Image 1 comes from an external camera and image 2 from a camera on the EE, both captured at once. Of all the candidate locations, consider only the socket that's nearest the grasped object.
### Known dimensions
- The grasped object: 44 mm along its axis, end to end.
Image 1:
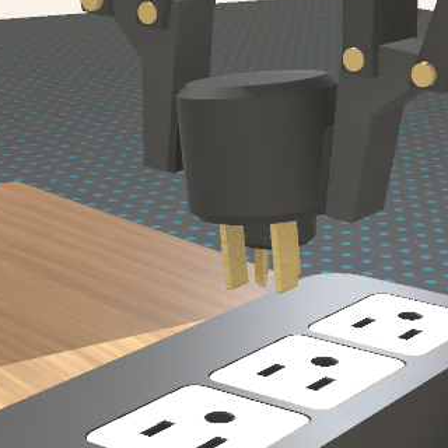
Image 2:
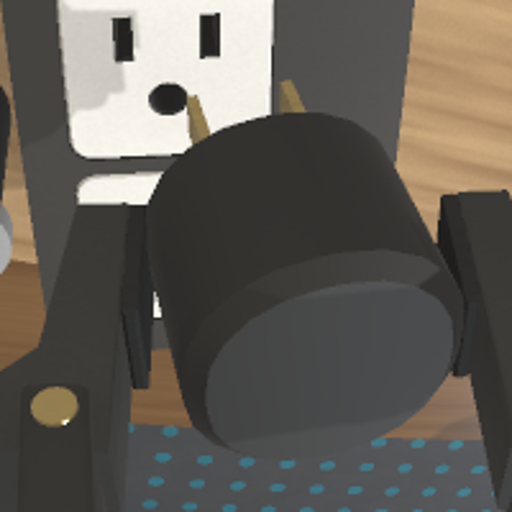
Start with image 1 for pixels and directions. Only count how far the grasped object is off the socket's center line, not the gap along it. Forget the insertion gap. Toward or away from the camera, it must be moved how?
Toward the camera

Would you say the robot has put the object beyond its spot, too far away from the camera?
Yes

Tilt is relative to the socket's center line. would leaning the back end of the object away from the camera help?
no

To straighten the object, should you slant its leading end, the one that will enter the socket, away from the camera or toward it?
away

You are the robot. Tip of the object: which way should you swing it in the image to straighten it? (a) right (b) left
b

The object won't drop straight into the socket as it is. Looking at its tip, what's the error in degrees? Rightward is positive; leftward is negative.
+6.3°

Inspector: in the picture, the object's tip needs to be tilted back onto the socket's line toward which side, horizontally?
Left

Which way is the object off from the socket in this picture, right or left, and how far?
Left, 7.7 mm

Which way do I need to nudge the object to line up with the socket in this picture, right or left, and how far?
Right, 7.7 mm

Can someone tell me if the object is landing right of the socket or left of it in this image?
It's landing left of it.
